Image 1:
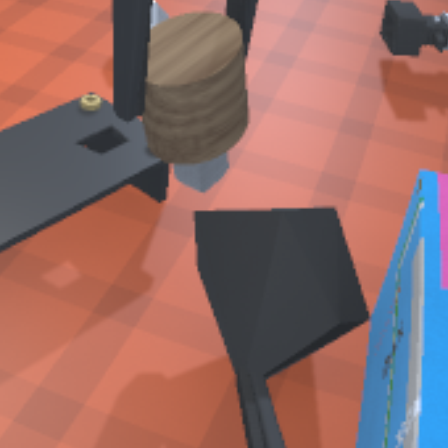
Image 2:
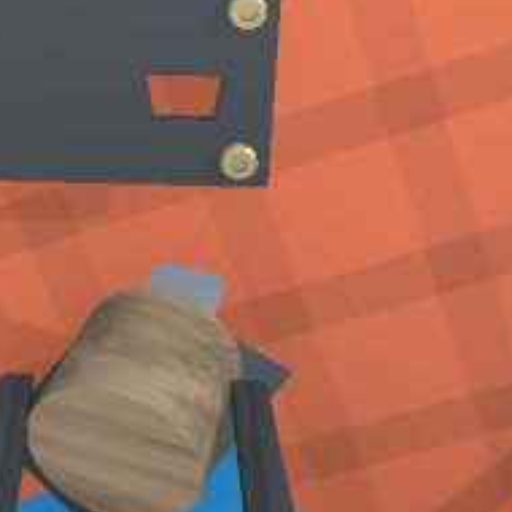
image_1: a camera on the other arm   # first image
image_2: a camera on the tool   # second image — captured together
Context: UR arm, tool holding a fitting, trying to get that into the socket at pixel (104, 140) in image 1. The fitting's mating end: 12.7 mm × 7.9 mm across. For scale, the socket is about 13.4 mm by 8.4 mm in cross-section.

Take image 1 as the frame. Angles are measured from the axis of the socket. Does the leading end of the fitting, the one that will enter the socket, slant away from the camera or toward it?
away
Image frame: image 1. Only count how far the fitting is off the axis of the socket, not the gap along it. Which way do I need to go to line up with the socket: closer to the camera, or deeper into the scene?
Deeper into the scene.
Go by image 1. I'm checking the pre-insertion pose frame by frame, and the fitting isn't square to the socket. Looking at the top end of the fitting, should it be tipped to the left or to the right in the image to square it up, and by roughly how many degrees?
To the right, about 11°
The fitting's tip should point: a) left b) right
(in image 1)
a
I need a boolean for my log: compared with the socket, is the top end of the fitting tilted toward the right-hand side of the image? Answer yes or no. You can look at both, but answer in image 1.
no
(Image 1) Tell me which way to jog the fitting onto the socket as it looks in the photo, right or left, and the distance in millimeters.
Left, 27.4 millimeters
